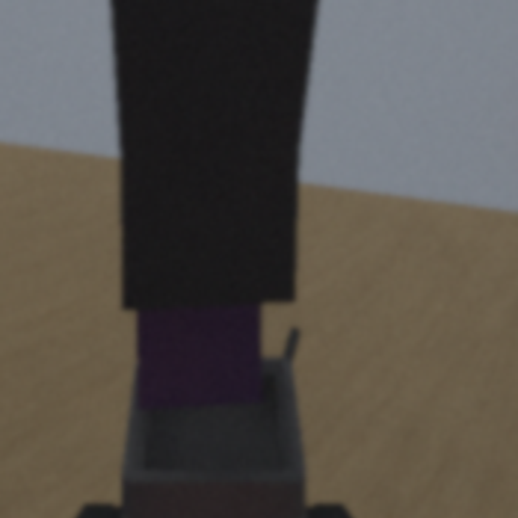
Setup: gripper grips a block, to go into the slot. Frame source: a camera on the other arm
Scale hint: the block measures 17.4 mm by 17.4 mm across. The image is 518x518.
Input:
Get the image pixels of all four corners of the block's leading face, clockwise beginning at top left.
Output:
(137, 330), (247, 324), (261, 402), (137, 410)
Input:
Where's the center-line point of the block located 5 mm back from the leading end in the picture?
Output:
(196, 333)
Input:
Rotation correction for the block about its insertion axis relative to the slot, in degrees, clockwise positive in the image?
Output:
+5
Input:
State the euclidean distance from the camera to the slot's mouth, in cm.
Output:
15.4 cm
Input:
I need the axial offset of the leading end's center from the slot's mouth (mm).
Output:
5.0 mm
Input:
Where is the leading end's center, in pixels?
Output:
(196, 364)
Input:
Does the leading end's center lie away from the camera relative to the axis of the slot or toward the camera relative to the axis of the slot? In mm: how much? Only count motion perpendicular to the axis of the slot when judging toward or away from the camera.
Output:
Away, 3.3 mm
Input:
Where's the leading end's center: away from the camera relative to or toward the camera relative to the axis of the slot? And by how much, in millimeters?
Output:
Away, 3.3 mm
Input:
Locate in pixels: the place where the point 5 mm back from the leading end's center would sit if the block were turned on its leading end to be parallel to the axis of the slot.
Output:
(196, 333)
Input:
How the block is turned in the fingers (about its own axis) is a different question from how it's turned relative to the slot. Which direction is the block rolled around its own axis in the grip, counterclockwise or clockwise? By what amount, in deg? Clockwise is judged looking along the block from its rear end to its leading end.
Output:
0°
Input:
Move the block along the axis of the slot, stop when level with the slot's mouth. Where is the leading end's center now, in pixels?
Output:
(196, 395)
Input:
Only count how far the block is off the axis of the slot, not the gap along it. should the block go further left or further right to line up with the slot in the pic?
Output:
further right
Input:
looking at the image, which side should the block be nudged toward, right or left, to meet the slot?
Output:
right
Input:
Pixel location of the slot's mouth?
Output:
(213, 411)
